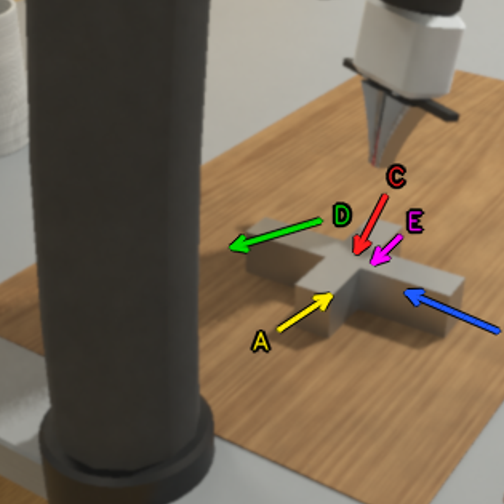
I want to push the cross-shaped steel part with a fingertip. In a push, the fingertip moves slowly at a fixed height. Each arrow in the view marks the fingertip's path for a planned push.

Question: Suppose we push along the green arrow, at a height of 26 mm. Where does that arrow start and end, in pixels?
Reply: From (319, 220) to (232, 247)

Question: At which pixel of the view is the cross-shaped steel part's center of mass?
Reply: (350, 274)

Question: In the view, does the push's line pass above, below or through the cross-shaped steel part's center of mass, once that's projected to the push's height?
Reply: Above it

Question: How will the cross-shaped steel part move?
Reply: It slides, and turns counterclockwise by about 25° (seen from above).
